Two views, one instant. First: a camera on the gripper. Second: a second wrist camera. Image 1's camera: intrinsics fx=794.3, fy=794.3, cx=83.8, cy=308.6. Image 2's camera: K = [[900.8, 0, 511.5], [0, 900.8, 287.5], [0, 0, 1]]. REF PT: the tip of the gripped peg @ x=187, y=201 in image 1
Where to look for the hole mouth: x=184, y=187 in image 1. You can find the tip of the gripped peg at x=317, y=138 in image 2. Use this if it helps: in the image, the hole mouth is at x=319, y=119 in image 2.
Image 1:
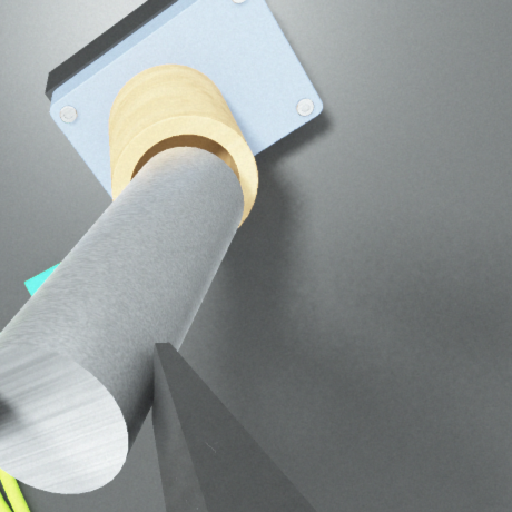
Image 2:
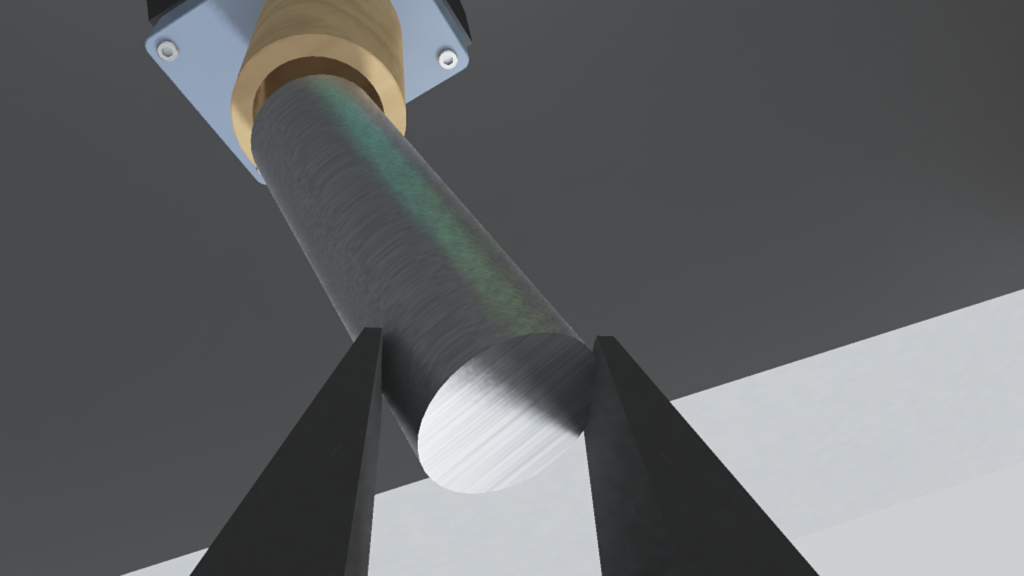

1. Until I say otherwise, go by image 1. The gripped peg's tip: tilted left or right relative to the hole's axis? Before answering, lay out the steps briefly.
Tip at x=187, y=201
50 mm back along its center line: x=131, y=287
If it were straight, that would be at x=211, y=293
The difference has a component of 76.6 px left
At about 4.71 px/mm, that's 76.6 / 4.71 = 16.3 mm
Its back end leans asin(16.3 / 50) = 19° that way, so its tip points right
Final answer: Right
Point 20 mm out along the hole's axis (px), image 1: x=192, y=217
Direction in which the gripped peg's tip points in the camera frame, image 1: [0.35, -0.48, 0.80]
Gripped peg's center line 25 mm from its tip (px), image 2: x=352, y=188
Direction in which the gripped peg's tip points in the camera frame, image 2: [-0.44, -0.53, 0.72]
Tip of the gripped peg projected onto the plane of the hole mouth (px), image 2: x=320, y=120
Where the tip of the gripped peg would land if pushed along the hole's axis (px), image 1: x=184, y=187

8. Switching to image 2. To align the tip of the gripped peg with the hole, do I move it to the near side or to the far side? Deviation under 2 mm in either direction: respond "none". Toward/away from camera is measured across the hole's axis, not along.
none
